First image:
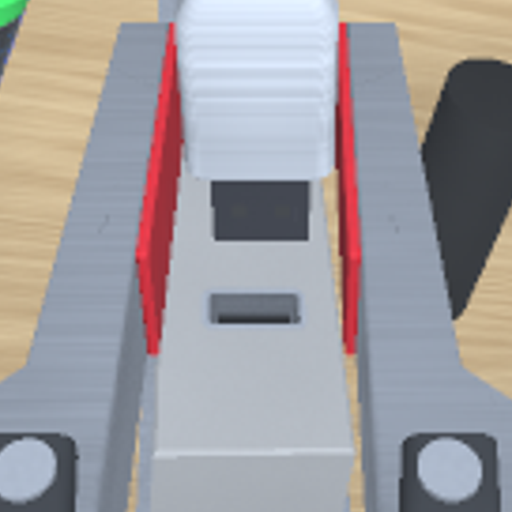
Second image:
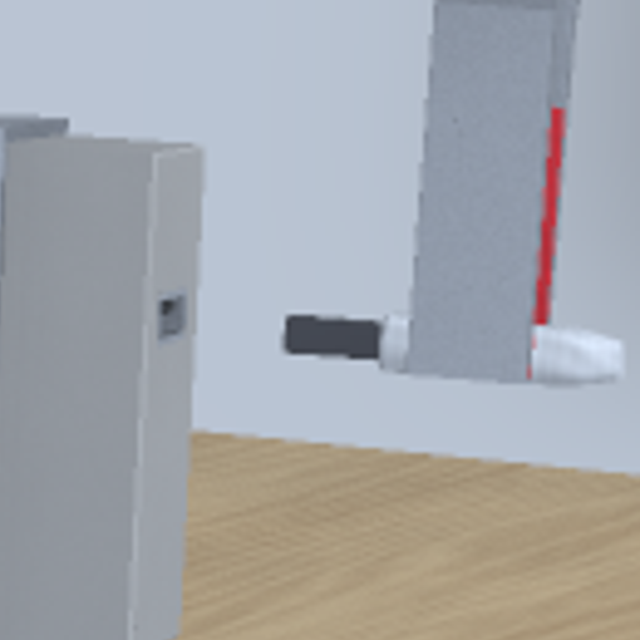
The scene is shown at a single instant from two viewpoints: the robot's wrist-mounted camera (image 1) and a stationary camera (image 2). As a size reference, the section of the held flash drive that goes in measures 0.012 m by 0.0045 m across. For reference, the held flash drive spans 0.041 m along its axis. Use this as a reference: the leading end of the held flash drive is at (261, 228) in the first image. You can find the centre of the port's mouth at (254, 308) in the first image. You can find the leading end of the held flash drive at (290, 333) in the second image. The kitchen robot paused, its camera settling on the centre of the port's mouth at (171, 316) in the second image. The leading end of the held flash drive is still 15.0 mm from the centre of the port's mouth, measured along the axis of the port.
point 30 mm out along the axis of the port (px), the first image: (272, 150)
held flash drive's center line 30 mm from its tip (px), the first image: (257, 44)
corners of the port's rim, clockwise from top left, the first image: (208, 294), (298, 294), (300, 323), (208, 323)
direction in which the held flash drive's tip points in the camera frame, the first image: [0.00, 0.81, 0.59]
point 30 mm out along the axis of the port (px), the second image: (410, 334)
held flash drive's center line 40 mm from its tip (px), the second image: (613, 360)
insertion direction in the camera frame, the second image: [-0.99, -0.07, 0.09]
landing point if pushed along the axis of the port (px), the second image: (171, 324)
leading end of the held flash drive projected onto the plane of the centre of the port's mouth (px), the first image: (253, 302)

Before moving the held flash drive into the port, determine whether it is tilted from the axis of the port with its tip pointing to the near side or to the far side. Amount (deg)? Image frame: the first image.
near side, 0.3 degrees

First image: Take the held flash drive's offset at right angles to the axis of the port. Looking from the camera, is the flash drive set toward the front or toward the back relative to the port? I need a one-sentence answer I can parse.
It is set toward the back.

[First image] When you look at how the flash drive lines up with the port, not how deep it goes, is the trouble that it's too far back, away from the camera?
Yes

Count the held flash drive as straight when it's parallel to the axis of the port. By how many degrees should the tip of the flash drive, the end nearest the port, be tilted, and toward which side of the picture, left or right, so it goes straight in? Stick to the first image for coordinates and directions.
5.3° to the left
